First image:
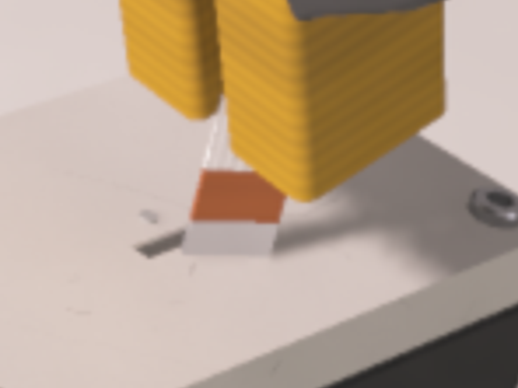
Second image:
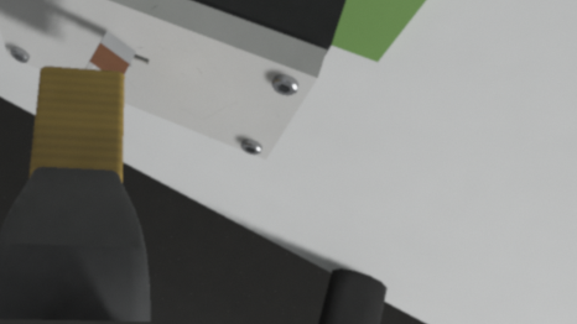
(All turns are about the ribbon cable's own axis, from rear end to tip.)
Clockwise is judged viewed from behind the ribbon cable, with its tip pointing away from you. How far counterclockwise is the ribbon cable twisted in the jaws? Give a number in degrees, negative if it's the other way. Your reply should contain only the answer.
-24
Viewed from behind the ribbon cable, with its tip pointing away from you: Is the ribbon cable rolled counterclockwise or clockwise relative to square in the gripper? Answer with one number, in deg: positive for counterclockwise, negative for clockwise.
-24
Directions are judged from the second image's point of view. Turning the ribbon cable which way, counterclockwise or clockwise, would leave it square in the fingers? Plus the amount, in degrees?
counterclockwise, 24 degrees
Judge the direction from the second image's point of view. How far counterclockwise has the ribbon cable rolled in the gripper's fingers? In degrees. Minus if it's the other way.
-24
